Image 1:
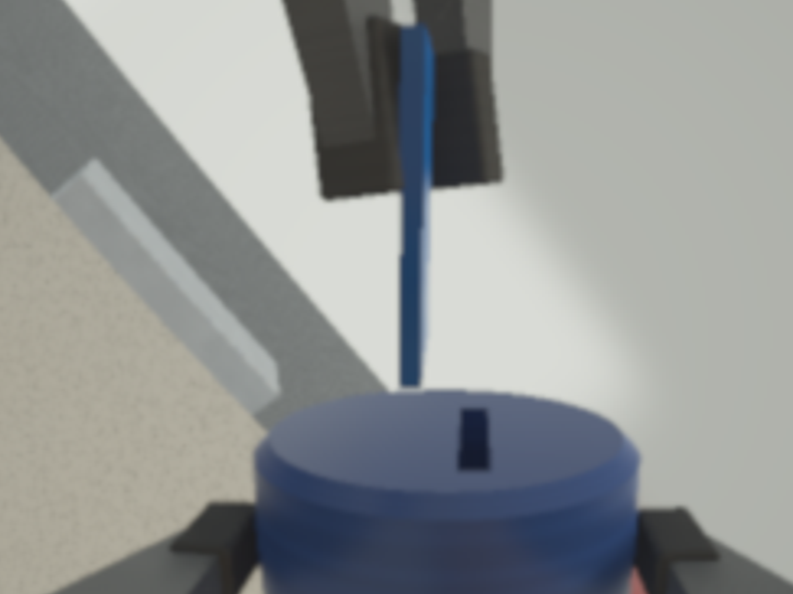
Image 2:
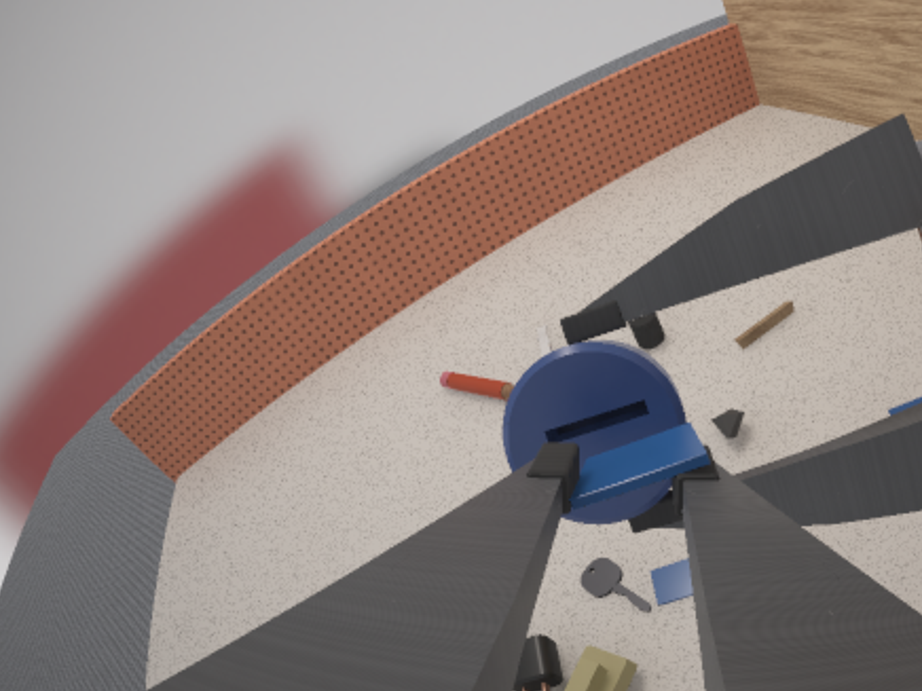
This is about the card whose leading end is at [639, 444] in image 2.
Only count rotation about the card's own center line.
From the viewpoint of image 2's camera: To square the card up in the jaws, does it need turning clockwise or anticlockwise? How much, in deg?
21° clockwise
